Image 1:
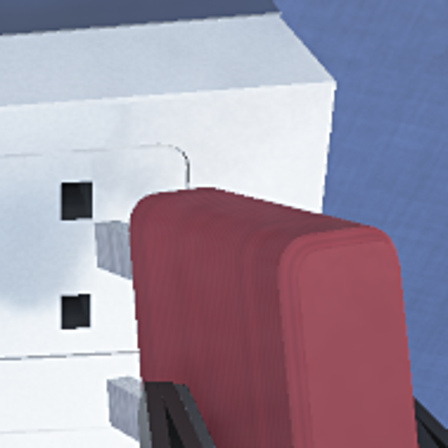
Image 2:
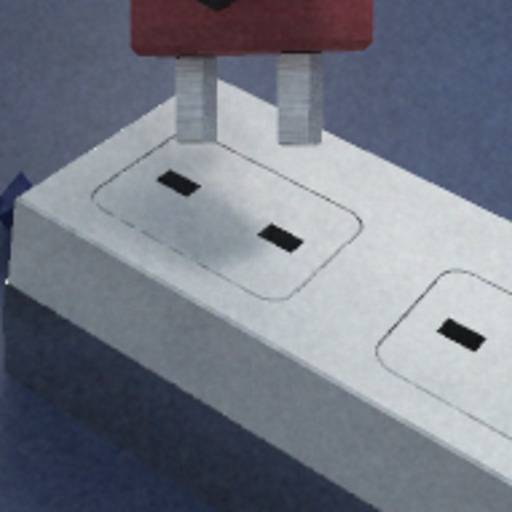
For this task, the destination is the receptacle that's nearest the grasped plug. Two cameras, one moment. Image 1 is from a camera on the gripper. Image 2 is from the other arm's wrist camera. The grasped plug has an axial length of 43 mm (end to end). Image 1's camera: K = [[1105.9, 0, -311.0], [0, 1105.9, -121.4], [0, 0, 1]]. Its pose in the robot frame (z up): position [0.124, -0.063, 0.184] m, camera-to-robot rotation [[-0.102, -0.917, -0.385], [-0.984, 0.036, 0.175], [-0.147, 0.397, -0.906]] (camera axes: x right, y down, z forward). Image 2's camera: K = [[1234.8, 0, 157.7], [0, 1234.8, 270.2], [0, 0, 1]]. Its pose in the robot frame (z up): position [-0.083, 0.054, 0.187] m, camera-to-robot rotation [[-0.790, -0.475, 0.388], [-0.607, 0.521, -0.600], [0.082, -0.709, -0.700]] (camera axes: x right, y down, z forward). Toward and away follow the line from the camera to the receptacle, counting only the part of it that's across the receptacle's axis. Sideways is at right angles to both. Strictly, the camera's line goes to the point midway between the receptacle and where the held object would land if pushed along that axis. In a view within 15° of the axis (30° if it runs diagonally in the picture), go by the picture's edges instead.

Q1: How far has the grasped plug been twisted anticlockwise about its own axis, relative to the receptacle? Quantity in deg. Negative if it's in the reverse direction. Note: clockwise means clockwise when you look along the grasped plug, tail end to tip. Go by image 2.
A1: -7

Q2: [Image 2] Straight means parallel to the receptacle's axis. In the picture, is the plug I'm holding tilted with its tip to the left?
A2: No

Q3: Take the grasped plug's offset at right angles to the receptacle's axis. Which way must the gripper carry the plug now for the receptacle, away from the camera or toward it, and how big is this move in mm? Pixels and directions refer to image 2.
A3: Toward the camera, 1.5 mm.

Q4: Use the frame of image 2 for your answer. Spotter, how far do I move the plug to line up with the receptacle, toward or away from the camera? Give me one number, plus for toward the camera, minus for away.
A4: +1.5 mm

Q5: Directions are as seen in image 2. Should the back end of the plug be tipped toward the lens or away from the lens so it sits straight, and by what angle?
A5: Toward the lens, 32°

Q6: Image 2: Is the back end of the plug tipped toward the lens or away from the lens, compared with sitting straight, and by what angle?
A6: Away from the lens, 32°

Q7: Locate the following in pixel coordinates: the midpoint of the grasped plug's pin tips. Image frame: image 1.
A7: (111, 320)

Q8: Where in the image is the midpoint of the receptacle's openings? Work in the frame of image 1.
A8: (75, 257)

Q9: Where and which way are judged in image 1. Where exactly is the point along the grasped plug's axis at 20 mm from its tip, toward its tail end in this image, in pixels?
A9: (211, 366)

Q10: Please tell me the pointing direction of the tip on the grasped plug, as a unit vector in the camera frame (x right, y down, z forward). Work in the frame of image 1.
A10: [-0.27, 0.09, 0.96]

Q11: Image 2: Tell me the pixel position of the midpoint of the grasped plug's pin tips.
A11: (246, 144)

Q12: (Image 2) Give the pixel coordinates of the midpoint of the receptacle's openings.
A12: (228, 210)

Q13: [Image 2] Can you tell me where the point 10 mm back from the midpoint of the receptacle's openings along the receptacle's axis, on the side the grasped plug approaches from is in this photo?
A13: (238, 164)

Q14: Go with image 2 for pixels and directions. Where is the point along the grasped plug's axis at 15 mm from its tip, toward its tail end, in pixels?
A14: (246, 55)

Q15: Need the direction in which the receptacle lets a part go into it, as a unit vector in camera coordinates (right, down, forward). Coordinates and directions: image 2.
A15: [-0.14, 0.76, 0.64]

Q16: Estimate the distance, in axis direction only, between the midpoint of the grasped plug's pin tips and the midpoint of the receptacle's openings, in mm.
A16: 13.3

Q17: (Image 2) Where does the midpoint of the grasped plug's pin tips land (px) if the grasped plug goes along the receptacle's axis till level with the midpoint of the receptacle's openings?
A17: (232, 205)

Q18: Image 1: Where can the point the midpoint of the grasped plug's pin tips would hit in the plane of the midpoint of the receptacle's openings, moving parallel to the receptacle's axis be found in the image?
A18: (86, 256)

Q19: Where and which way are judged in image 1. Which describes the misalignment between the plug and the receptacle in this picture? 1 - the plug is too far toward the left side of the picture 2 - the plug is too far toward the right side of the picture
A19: 2
